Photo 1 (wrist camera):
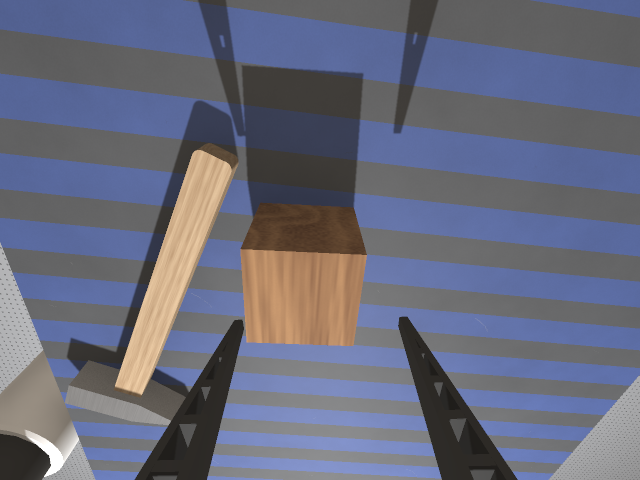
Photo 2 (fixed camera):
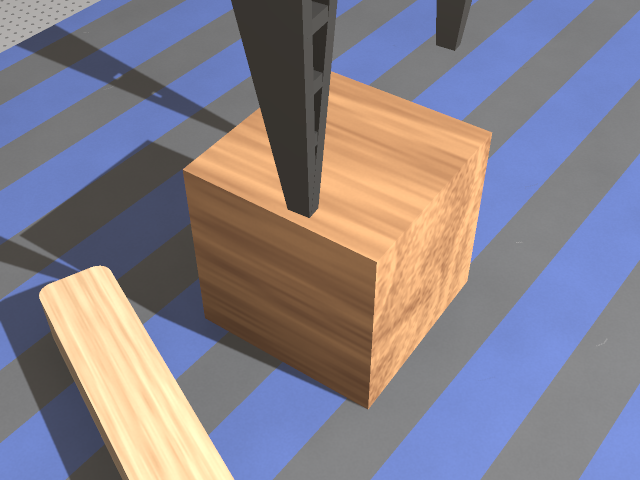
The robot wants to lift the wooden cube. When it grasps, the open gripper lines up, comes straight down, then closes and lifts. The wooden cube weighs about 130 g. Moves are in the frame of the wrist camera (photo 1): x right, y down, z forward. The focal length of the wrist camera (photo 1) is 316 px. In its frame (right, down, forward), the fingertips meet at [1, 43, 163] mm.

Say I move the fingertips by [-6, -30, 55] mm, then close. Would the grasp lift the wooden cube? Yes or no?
Yes

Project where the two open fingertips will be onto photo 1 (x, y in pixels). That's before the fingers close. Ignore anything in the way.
[253, 259] and [369, 257]

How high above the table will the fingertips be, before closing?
5 mm
